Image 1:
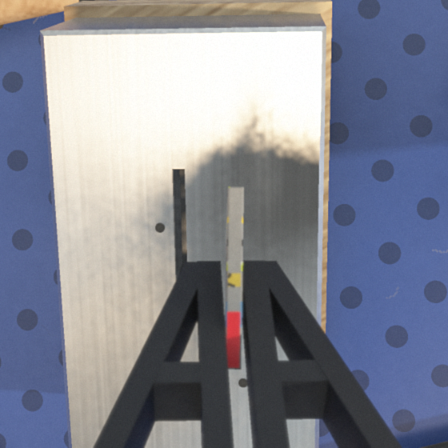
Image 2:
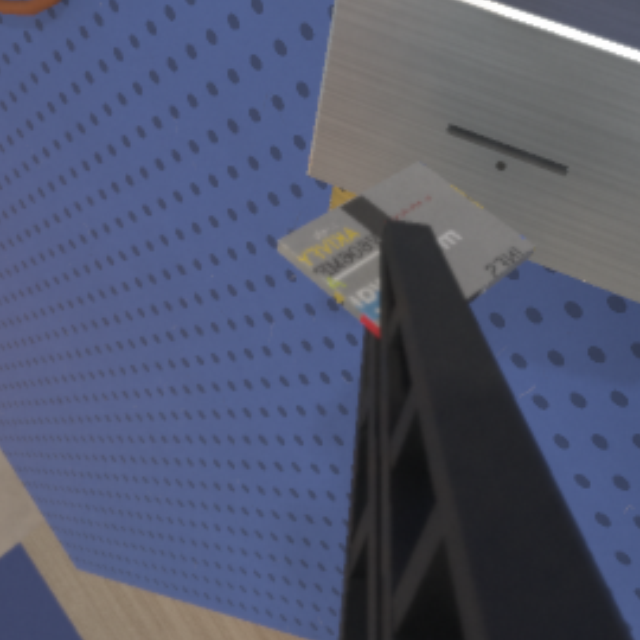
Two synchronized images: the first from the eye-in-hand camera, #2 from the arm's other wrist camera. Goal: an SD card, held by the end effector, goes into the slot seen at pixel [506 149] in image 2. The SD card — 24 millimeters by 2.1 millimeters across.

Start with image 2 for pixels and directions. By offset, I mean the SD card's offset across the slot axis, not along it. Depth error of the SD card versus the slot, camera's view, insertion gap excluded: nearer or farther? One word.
nearer

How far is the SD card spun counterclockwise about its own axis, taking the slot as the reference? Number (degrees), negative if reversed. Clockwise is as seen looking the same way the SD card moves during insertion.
-1.1

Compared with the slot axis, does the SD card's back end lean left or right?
Left

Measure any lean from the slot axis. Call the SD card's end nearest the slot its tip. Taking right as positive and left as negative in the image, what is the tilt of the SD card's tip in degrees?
22.1°

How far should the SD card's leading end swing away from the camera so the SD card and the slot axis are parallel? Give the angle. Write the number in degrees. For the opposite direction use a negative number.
-2.8

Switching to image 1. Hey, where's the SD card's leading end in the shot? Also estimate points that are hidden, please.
[231, 282]

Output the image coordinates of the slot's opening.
[180, 227]

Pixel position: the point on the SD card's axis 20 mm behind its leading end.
[233, 279]

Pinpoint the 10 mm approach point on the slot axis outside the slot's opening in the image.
[174, 243]

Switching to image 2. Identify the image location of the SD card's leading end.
[474, 206]

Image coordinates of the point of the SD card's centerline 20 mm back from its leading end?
[393, 259]

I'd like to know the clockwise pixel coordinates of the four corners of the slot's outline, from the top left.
[448, 123], [569, 167], [565, 176], [446, 133]

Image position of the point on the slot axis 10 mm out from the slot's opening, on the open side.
[493, 180]

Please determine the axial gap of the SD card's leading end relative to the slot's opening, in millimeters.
32

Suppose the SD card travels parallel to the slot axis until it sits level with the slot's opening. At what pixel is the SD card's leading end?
[521, 98]

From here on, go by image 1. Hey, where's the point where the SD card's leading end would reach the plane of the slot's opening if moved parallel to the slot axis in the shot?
[240, 225]
